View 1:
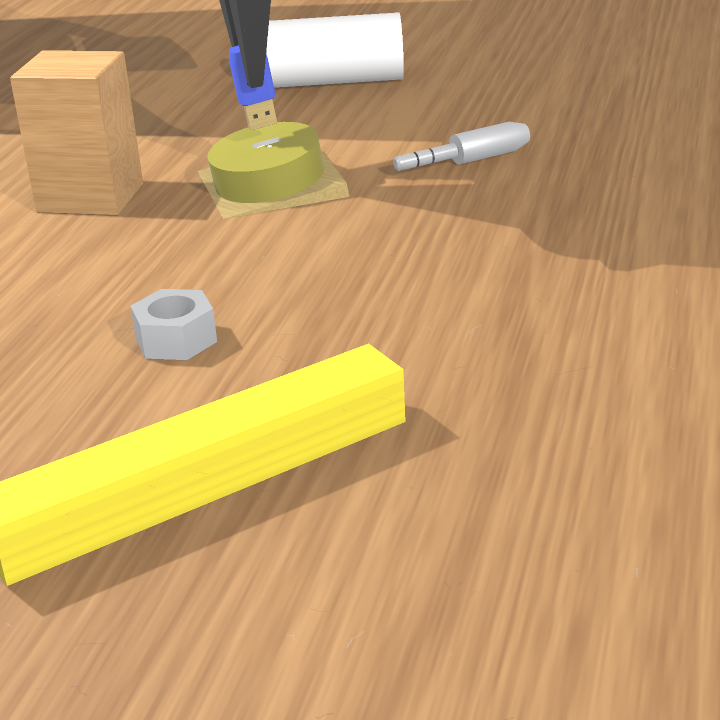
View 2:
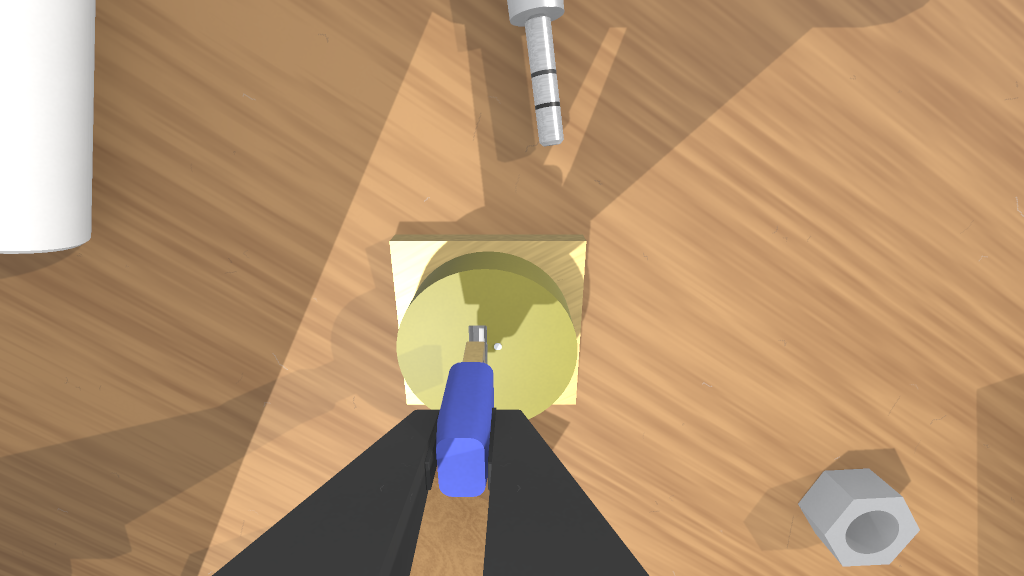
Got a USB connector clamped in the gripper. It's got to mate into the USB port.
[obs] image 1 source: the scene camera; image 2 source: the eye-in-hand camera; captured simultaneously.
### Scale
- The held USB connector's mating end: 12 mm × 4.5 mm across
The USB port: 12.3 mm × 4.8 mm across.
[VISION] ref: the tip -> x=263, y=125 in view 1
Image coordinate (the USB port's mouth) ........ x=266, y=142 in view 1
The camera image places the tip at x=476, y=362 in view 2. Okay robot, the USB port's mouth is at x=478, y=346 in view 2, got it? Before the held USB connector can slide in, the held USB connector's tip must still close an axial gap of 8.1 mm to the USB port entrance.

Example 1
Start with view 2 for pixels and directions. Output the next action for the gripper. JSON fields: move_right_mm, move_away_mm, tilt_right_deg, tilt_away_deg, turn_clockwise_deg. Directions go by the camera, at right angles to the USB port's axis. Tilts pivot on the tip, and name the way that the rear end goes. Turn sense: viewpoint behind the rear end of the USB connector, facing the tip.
{"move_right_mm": -0.1, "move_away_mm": 0.0, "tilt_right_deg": 0, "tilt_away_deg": 0, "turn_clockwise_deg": 0}

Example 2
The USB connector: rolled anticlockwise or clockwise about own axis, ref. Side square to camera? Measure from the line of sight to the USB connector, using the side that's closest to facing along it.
Anticlockwise
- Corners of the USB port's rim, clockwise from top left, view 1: x=252, y=144, x=279, y=136, x=281, y=140, x=254, y=148
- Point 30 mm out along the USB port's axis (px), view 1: x=252, y=76
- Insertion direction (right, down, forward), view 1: [0.17, 0.82, 0.54]
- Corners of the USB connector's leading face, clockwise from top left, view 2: x=466, y=341, x=484, y=341, x=485, y=382, x=468, y=382
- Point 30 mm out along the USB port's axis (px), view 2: x=467, y=419
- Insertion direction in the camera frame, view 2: [0.00, -0.37, 0.93]
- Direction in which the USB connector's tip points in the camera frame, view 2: [0.00, -0.37, 0.93]
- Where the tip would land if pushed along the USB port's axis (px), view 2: x=478, y=346
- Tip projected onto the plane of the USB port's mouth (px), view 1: x=266, y=142

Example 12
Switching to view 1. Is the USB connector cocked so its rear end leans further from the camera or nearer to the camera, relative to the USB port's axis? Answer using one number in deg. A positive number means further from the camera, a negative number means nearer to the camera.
0
